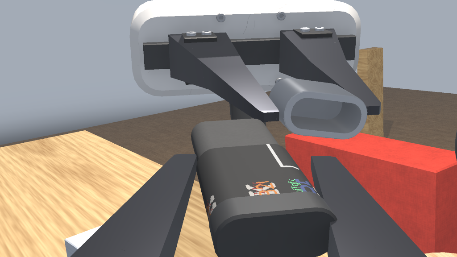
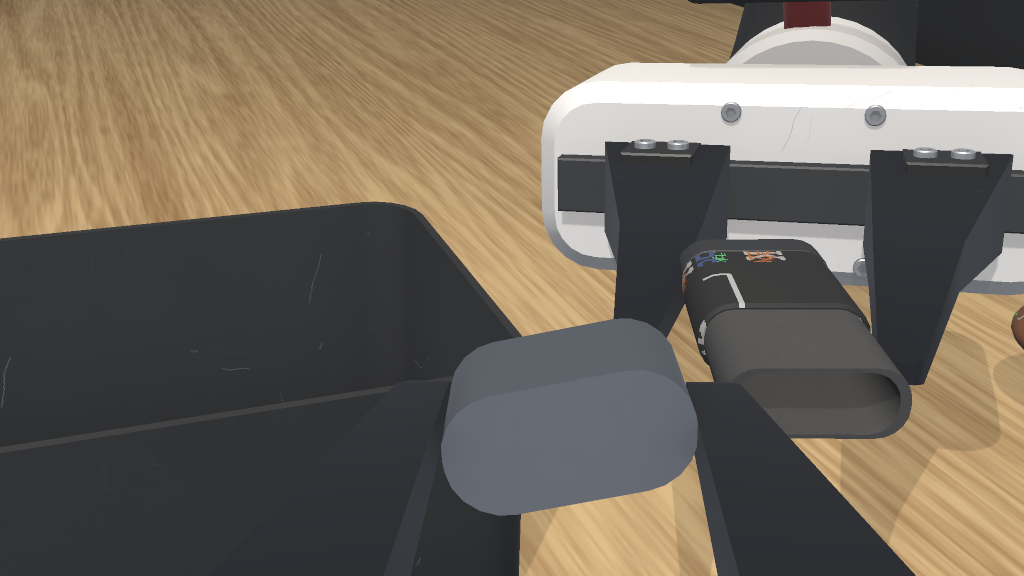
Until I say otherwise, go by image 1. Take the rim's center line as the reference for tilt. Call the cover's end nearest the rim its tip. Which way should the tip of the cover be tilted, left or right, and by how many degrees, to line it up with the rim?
Left, 3 degrees
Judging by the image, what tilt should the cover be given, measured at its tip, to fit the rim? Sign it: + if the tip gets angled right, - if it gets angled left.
-3°
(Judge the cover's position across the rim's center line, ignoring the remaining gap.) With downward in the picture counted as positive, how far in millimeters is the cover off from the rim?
-3.9 mm
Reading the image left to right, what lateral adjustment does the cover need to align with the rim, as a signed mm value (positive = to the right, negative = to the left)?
-33.4 mm
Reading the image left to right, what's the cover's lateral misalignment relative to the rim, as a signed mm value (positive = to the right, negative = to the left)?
+33.4 mm
